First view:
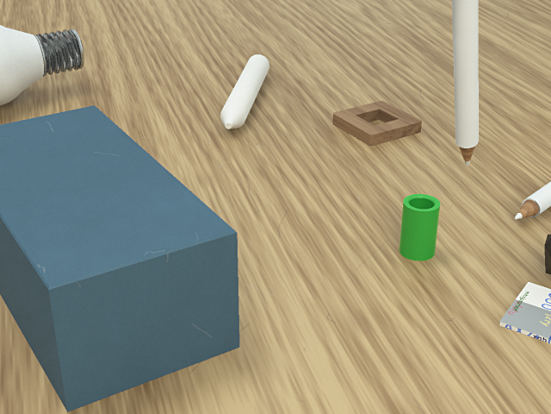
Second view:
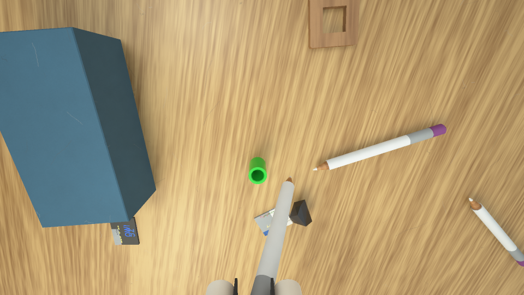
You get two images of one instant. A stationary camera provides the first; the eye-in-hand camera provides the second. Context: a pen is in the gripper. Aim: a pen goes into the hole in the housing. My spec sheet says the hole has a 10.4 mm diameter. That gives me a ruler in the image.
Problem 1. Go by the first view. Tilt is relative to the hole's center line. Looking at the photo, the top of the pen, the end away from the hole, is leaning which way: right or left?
left
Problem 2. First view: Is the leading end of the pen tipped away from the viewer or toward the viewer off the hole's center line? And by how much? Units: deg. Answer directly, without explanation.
away, 17 deg
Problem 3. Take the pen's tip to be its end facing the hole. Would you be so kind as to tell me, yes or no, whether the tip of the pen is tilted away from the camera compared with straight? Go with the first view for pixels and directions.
Yes
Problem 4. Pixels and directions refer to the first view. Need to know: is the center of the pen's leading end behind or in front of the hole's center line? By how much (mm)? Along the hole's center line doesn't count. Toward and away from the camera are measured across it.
behind, 19.6 mm
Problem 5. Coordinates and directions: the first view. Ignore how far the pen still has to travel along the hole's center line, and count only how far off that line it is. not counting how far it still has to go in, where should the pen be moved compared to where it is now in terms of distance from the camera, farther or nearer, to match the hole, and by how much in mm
nearer, 19.6 mm
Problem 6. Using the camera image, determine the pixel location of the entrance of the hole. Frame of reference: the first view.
x=421, y=202
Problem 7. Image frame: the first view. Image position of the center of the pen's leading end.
x=467, y=165
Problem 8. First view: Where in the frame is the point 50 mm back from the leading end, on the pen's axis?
x=466, y=69
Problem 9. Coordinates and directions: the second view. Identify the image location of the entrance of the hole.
x=257, y=175
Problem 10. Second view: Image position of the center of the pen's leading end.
x=290, y=176
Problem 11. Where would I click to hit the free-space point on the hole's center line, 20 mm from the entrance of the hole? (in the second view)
x=257, y=187
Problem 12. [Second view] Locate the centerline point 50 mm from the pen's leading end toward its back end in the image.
x=279, y=222
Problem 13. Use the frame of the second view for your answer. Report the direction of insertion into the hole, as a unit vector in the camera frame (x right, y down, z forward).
[-0.03, -0.31, 0.95]
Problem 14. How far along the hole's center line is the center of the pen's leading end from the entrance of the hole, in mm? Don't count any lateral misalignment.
9.7 mm
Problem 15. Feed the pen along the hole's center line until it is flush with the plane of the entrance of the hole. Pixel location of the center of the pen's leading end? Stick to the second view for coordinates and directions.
x=288, y=171
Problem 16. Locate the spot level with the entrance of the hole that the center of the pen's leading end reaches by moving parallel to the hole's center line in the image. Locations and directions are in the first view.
x=464, y=185
